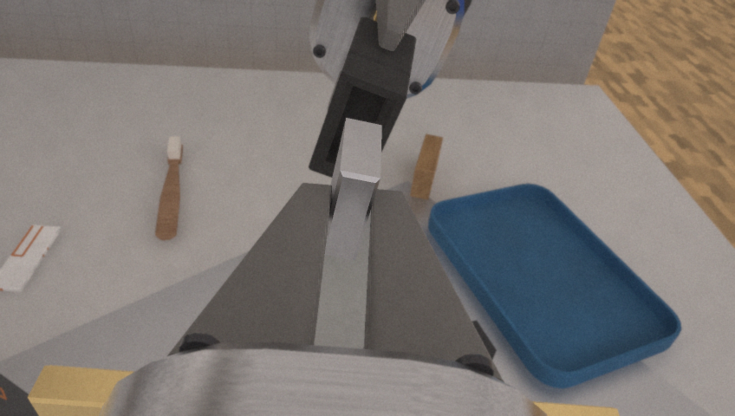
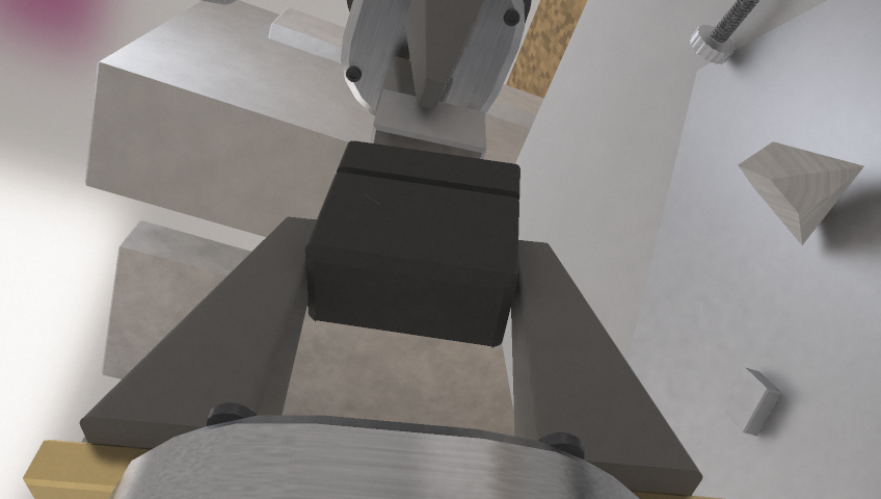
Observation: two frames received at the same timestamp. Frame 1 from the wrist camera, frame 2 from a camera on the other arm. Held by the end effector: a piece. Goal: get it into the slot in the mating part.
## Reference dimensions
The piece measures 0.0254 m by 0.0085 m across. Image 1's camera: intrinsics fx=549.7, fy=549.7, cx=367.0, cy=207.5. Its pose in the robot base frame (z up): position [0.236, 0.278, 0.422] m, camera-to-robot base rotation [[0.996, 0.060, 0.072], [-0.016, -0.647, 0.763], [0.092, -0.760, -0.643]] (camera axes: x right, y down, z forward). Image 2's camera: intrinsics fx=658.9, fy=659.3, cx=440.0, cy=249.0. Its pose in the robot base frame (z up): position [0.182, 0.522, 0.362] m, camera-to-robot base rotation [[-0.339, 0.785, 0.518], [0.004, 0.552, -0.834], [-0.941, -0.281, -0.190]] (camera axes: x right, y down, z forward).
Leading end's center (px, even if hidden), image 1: (353, 162)
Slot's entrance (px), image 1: (353, 135)
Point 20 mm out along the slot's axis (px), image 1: (340, 183)
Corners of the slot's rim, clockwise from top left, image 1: (351, 89), (387, 103), (355, 176), (323, 164)
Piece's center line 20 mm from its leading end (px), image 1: (348, 216)
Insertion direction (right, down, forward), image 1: [0.14, -0.68, 0.72]
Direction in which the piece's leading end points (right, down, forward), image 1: [0.03, -0.66, 0.75]
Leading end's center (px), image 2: (426, 155)
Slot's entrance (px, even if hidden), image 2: (430, 187)
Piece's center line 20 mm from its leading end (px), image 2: (430, 117)
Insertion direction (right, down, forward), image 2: [-0.11, 0.65, -0.76]
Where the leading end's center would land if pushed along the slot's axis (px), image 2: (417, 190)
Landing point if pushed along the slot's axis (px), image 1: (361, 130)
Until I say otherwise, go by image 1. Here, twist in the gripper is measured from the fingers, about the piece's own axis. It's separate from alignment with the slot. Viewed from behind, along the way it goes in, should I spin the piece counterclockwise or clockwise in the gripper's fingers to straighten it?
counterclockwise
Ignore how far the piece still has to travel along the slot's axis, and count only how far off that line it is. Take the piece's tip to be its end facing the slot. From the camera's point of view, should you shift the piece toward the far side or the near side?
The far side
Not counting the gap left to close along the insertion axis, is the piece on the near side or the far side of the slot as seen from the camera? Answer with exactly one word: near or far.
near
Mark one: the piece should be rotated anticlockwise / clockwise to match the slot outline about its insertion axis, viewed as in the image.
clockwise
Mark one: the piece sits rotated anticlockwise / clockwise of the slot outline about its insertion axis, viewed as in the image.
anticlockwise
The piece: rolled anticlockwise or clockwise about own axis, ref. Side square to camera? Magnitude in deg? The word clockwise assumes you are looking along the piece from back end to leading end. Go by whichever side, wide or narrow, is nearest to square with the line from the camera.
Clockwise, 8°
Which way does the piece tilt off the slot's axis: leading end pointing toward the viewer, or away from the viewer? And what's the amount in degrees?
Away, 3°
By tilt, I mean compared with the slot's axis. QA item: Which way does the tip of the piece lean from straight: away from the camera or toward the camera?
The tip leans 3° away from the camera.
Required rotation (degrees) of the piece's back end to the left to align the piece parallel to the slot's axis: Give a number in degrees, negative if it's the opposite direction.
6
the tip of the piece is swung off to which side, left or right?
left
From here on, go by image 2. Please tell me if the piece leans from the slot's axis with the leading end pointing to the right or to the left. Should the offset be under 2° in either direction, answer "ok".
Right
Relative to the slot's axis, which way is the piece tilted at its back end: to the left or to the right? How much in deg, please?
Left, 3°
